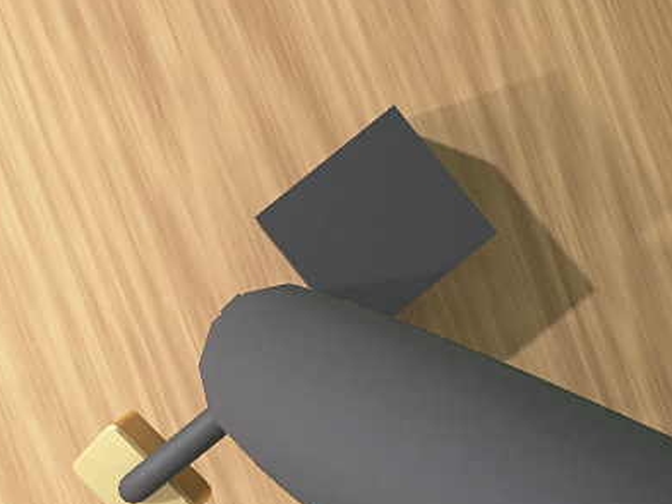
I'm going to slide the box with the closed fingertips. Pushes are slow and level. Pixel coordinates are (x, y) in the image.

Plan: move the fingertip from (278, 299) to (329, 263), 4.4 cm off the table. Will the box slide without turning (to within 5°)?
Yes
